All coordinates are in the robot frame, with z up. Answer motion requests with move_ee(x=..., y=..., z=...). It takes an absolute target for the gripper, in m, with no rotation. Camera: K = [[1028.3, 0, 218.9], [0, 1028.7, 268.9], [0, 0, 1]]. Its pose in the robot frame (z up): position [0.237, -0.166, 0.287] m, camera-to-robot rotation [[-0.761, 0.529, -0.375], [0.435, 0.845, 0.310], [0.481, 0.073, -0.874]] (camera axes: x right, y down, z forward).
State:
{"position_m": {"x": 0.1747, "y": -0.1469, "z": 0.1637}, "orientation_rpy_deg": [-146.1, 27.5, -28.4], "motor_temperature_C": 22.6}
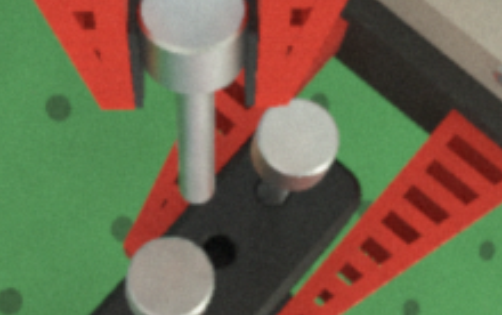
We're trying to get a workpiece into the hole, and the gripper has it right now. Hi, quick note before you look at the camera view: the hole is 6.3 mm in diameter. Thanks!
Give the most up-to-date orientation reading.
[-146.1, 27.5, -28.4]

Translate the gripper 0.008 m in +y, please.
move_ee(x=0.1747, y=-0.1389, z=0.1637)
